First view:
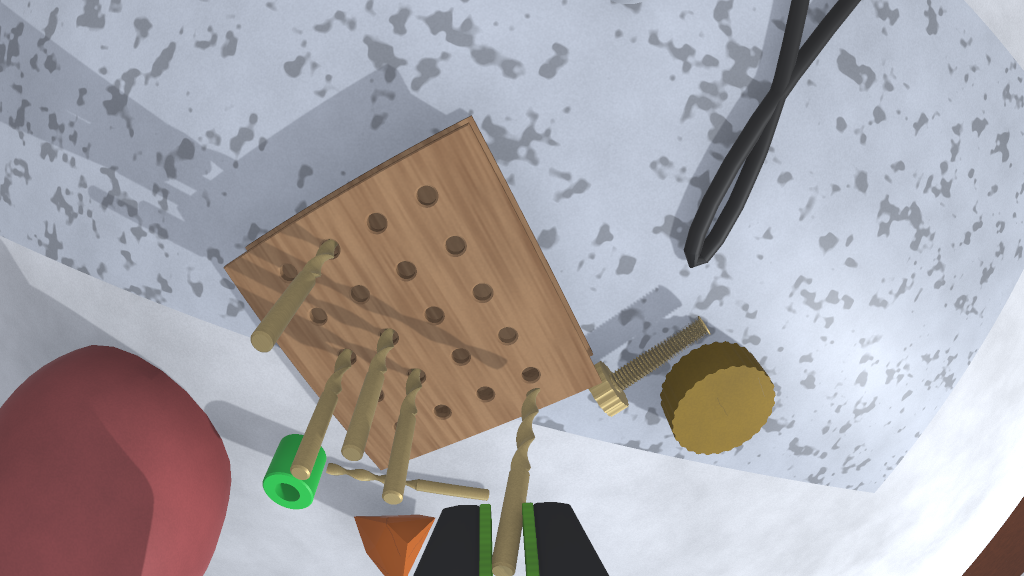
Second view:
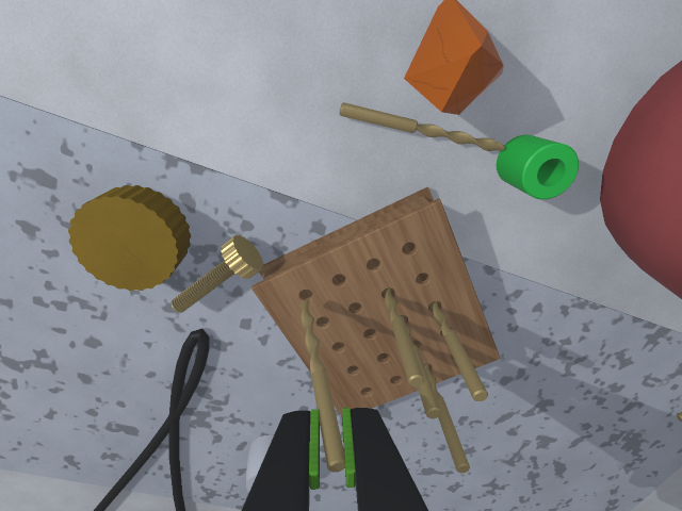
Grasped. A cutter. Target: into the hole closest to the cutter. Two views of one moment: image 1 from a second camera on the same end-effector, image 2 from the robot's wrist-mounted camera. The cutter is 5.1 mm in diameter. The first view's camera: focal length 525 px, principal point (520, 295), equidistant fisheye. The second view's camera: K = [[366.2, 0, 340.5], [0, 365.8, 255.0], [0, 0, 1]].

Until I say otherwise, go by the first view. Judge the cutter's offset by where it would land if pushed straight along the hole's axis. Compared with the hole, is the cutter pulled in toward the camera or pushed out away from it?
Pushed out
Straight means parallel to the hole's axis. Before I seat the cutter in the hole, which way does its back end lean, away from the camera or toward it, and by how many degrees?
Toward the camera, by 6 degrees.
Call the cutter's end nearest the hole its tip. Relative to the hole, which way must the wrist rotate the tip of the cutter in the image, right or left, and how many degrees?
Left, 8 degrees
